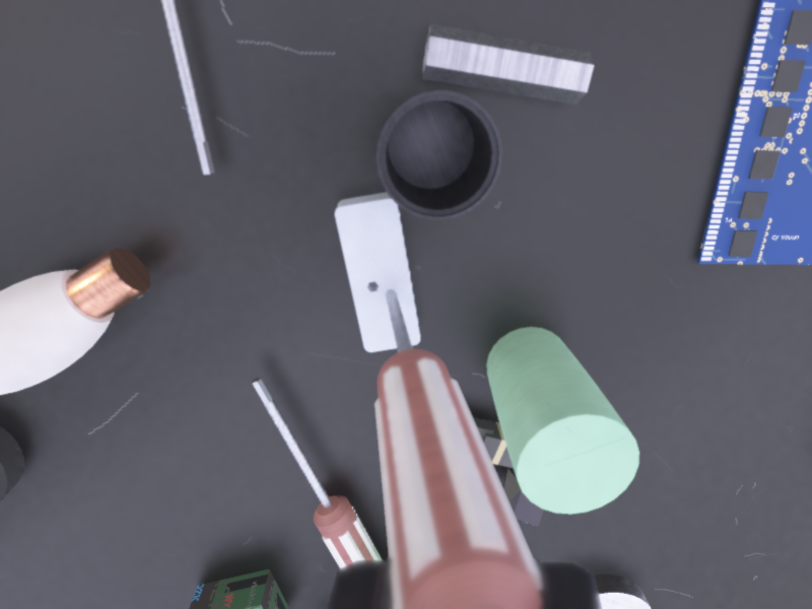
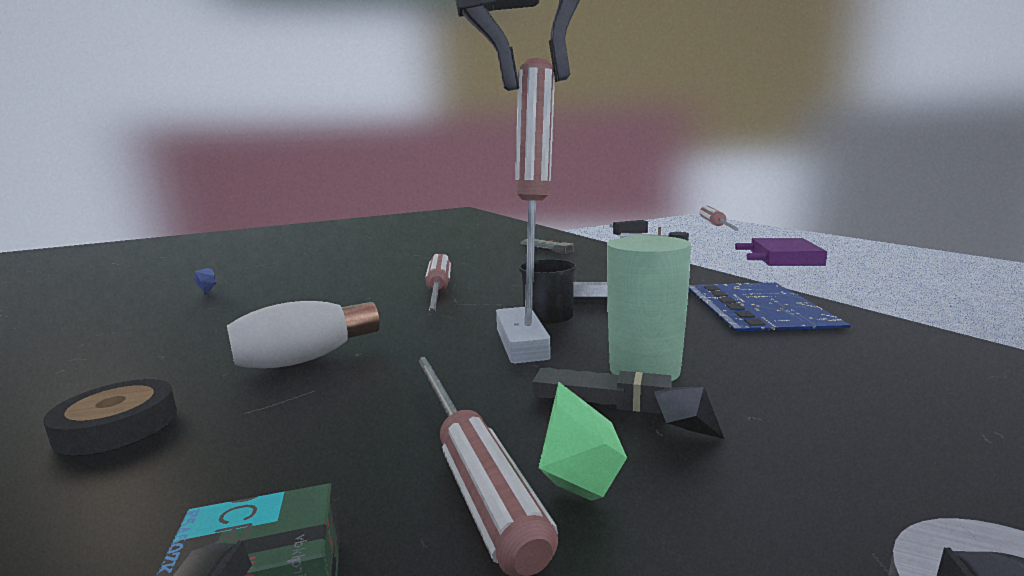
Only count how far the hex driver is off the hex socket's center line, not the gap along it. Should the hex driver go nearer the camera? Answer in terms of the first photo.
Yes
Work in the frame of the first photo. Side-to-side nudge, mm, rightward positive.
-6.2 mm
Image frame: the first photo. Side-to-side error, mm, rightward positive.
6.2 mm
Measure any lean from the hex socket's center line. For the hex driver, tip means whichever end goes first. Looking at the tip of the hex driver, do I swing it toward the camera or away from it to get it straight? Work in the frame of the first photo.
Toward
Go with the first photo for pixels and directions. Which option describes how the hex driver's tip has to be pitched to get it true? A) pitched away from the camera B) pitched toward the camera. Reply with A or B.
B
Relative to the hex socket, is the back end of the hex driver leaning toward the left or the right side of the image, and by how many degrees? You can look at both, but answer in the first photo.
Toward the right side, 4 degrees
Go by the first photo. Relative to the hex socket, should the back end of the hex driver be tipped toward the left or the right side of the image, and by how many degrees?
Toward the left side, 4 degrees
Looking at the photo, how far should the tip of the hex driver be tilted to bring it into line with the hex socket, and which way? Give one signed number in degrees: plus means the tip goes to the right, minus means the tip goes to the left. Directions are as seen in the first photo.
4°
